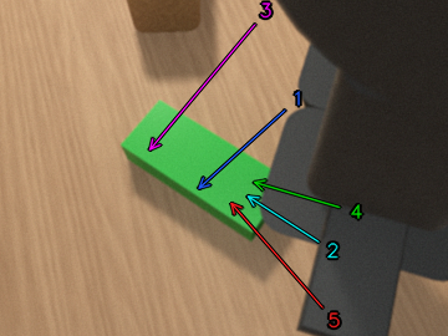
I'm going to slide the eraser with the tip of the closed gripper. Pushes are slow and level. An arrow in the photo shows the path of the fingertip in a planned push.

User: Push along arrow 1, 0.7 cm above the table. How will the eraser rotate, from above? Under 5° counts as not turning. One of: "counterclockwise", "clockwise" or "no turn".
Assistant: clockwise
